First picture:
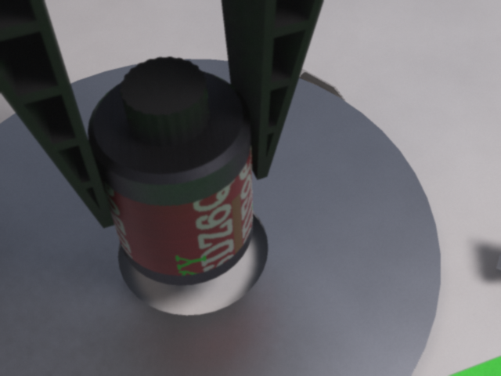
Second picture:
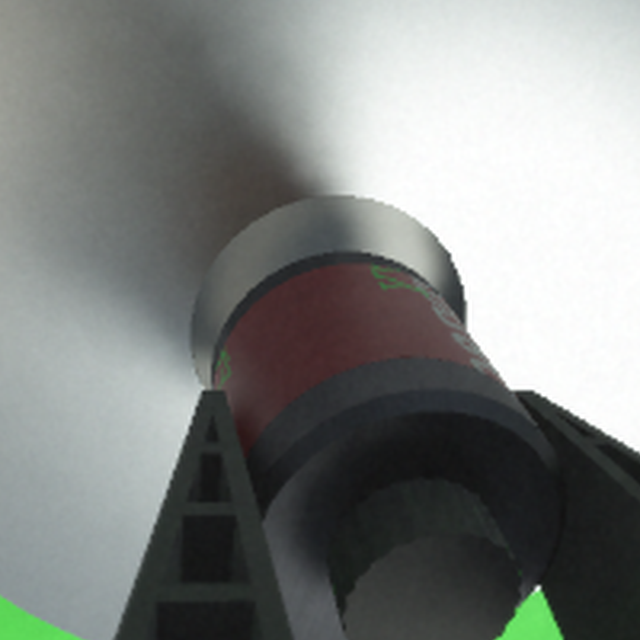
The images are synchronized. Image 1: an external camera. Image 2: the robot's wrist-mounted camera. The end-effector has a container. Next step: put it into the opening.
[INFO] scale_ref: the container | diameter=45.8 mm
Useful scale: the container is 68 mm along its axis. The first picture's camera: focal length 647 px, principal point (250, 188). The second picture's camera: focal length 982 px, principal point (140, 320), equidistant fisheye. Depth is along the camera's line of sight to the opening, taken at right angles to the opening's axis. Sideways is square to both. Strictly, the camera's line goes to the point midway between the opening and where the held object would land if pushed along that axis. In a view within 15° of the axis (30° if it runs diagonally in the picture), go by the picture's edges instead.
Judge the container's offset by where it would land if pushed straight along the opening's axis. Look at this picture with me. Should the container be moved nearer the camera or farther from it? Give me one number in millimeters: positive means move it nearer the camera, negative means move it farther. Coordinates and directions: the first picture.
-2 mm
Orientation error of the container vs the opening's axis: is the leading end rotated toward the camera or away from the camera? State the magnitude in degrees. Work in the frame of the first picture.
0°
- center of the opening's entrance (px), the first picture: (193, 247)
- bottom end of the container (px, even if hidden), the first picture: (187, 230)
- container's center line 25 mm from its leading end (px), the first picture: (179, 185)
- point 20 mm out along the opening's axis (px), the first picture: (188, 214)
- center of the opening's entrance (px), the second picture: (332, 332)
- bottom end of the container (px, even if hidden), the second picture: (336, 368)
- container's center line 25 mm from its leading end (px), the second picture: (365, 436)
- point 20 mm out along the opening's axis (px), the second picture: (352, 378)
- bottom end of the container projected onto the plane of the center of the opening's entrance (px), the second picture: (323, 338)
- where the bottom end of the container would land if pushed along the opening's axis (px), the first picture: (190, 251)
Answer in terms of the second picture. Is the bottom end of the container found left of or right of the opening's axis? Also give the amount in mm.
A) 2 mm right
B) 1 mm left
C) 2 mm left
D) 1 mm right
C
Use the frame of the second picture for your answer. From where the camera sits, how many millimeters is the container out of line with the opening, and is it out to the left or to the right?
2 mm, to the left
